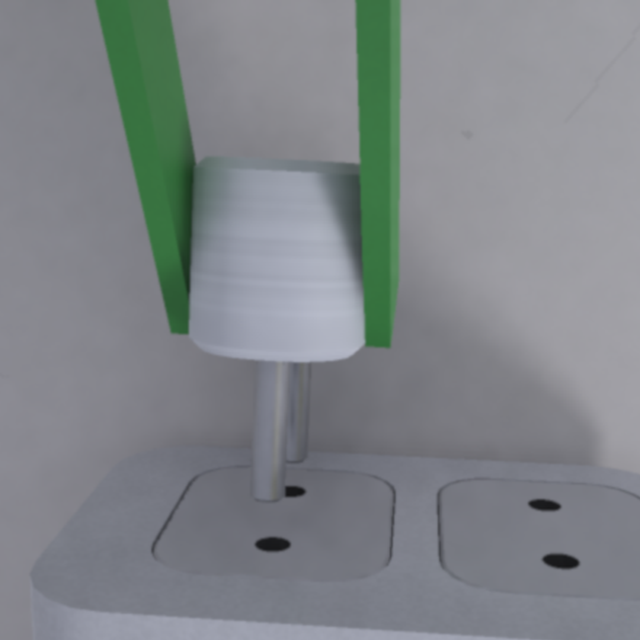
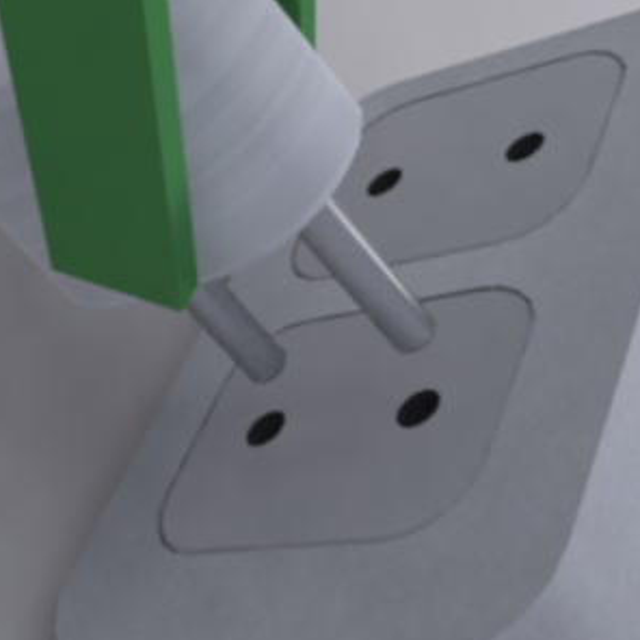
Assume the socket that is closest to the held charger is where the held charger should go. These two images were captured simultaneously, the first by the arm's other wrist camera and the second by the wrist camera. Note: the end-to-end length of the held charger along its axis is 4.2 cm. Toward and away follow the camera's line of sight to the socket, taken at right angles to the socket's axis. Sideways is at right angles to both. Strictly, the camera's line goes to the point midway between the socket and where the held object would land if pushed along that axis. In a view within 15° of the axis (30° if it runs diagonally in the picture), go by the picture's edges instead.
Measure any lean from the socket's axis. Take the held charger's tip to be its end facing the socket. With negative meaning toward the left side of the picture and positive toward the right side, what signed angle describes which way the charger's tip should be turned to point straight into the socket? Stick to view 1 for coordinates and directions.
+2°

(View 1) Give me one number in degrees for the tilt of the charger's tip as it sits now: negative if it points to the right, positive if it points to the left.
+2°

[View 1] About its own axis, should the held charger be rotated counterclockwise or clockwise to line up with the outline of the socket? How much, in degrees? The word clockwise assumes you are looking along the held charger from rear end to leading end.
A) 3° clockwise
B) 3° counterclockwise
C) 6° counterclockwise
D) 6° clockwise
B

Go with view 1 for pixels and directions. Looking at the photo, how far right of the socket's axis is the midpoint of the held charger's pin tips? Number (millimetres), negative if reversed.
-0.3

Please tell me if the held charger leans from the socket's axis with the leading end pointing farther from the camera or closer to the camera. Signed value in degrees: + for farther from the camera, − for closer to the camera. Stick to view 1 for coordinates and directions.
-5

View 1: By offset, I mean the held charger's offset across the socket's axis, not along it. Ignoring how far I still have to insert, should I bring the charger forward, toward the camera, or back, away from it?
I should bring it back.

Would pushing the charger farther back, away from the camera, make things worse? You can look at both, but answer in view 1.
No
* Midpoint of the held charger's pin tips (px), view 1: x=280, y=478
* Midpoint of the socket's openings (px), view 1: x=282, y=516
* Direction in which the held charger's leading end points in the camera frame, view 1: [-0.05, 0.99, 0.16]
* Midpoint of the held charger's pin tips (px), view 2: x=342, y=355
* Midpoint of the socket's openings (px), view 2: x=338, y=418
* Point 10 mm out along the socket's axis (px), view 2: x=283, y=350
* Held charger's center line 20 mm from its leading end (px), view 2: x=209, y=203
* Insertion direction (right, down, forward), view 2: [0.55, 0.70, 0.45]
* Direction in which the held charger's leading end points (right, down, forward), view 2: [0.61, 0.70, 0.38]
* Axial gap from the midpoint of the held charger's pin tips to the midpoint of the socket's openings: 7.8 mm
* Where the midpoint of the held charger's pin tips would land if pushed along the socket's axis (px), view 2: x=385, y=410
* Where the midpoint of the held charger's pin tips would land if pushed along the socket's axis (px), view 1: x=279, y=532

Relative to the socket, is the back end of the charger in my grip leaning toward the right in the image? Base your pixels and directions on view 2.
No

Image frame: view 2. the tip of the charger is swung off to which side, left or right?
right
